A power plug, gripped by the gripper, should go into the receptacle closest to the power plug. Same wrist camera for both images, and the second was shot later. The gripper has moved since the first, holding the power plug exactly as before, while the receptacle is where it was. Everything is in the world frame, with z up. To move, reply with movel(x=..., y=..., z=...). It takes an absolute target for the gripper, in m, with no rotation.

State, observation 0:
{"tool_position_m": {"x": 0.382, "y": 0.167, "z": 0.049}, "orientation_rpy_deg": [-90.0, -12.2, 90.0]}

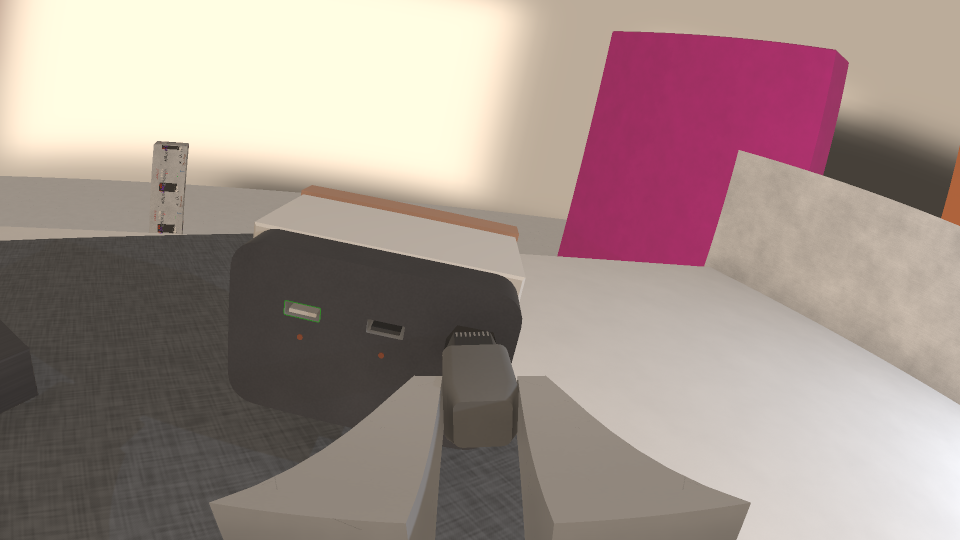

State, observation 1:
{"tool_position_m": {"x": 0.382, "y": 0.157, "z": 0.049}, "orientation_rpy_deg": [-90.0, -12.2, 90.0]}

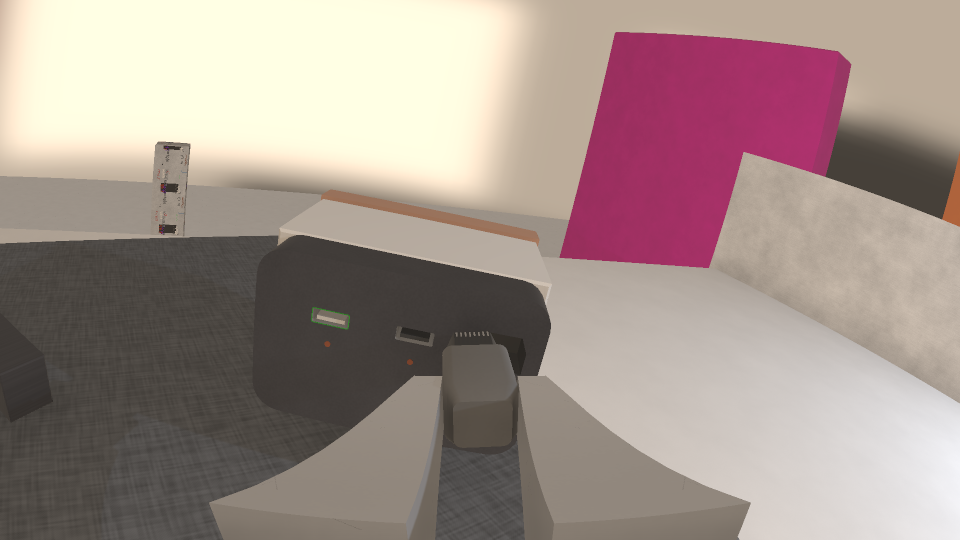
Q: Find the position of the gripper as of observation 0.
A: {"x": 0.382, "y": 0.167, "z": 0.049}
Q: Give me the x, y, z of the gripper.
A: {"x": 0.382, "y": 0.157, "z": 0.049}
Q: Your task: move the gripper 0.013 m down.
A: movel(x=0.382, y=0.157, z=0.036)
